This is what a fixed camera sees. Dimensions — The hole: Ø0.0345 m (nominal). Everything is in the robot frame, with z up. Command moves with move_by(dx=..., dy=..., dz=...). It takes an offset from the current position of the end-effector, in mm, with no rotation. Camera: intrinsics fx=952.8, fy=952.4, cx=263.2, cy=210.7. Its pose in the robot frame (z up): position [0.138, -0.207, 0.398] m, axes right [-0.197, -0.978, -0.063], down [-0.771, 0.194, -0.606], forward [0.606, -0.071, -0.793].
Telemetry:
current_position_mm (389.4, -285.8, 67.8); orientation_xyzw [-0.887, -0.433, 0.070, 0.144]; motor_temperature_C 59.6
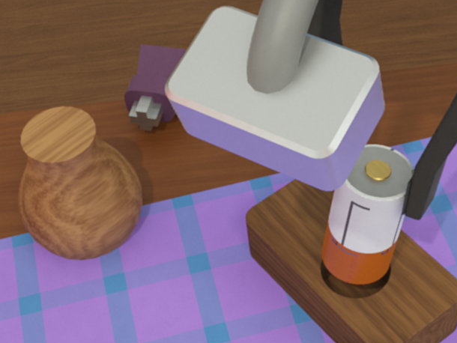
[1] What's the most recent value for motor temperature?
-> 59.6 C

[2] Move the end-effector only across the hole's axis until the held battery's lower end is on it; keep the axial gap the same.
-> move_by(dx=0.4, dy=-0.1, dz=0.0)
